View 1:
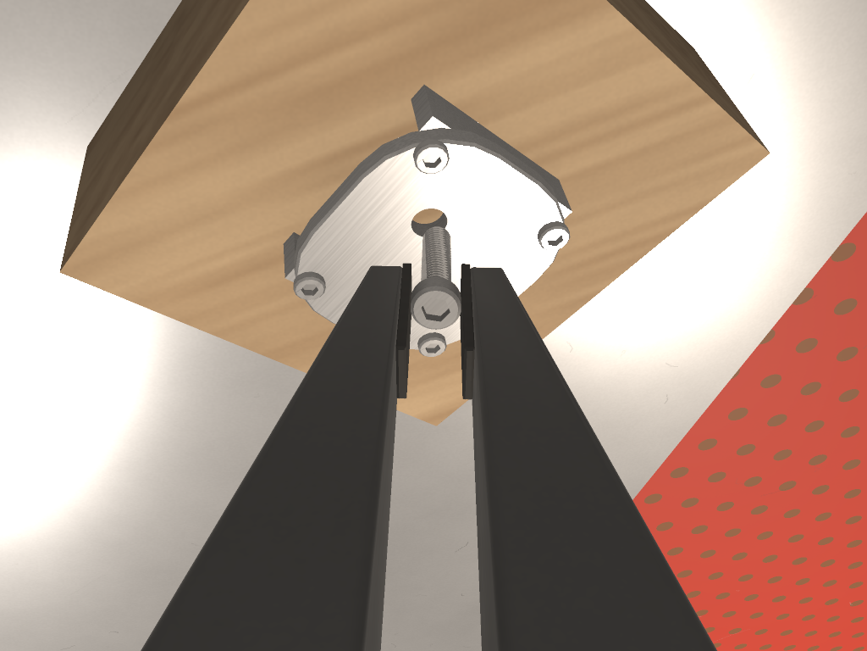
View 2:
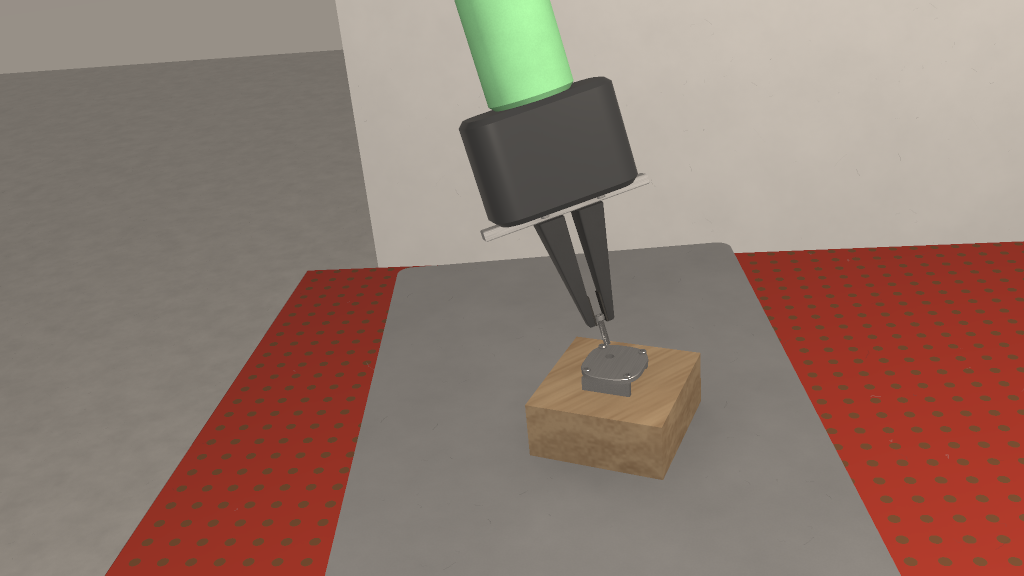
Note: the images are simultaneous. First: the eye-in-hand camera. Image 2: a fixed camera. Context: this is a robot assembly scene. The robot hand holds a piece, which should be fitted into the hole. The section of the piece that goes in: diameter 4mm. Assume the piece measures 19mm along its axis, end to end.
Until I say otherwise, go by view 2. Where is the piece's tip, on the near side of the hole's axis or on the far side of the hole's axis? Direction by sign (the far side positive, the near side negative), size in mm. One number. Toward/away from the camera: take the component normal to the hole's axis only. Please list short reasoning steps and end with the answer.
View 2: tip at (607, 344), hole at (609, 356)
View 1: tip at (436, 238), hole at (429, 223)
Let g be the gap along the axis, d the offset away from view 2's camera, and s the offset to the right in view 2
s ≈ -1.0 mm
In view 2 it looks 7.3 mm out along the axis: 0.87 g + 0.5 d = 7.3
In view 1 it looks 2.3 mm out along the axis: 0.65 g - 0.66 d + 0.39 s = 2.3
Solving: g = 6.9 mm, d = 2.7 mm
Answer: +2.7
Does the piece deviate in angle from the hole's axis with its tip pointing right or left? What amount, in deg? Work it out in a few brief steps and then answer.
Tip at (607, 344)
10 mm back along its center line: (602, 329)
If it were straight, that would be at (606, 329)
The difference has a component of 3.9 px left
At about 1.69 px/mm, that's 3.9 / 1.69 = 2.3 mm
Its rear end leans asin(2.3 / 10) = 13° that way, so its tip points right
Answer: 13° right
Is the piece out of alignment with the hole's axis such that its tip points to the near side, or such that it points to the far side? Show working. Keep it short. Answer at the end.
If it were straight, the piece would be seen about 61° from end-on
It's seen about 71° from end-on
Its rear end leans 71 - 61 = 10° to the far side, so its tip points to the near side
Answer: near side
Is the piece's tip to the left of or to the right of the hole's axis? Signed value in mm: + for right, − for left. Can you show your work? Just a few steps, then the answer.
Tip at (607, 344), hole at (609, 356)
Gap along the axis ≈ 6.9 mm
Pushed straight in, it lands at (608, 354)
Its miss has a component of 1.6 px left
Scale that way ≈ 1.67 px/mm
Offset = 1.6 / 1.67 = 1.0 mm
Answer: -1.0
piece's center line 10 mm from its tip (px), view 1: (436, 273)
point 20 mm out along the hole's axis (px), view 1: (451, 319)
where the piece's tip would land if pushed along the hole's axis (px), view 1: (429, 207)
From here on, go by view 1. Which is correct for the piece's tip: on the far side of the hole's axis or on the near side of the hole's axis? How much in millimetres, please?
2.8 mm to the near side
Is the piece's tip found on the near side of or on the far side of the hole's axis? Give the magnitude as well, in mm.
2.8 mm to the near side
